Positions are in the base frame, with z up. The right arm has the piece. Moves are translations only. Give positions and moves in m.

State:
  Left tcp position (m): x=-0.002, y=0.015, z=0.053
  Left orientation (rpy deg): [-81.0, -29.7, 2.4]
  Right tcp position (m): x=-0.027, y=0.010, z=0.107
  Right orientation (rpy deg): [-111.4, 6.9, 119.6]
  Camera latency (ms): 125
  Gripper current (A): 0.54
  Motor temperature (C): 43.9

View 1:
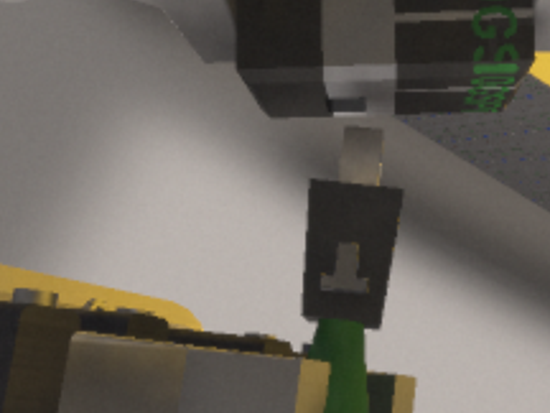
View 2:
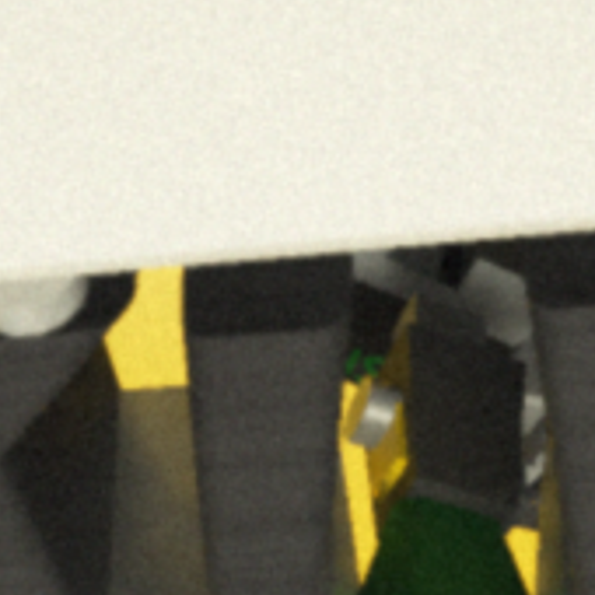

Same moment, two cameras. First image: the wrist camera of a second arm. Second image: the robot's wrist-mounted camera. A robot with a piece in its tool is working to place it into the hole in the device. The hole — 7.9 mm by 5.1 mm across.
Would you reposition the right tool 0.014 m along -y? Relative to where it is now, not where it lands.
x=0.000, y=-0.014, z=0.000
